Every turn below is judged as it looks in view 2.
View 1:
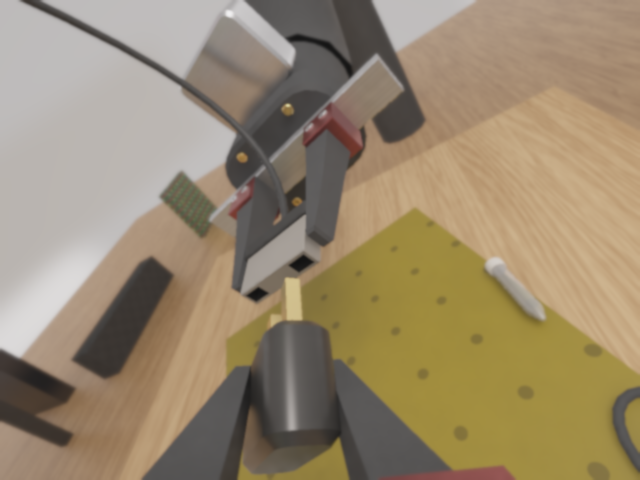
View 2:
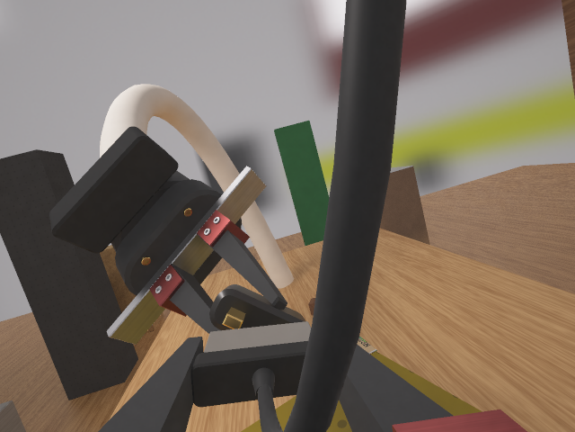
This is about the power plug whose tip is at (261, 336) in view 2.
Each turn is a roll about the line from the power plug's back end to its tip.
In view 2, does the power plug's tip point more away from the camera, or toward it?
toward
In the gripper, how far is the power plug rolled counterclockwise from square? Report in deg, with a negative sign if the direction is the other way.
+14
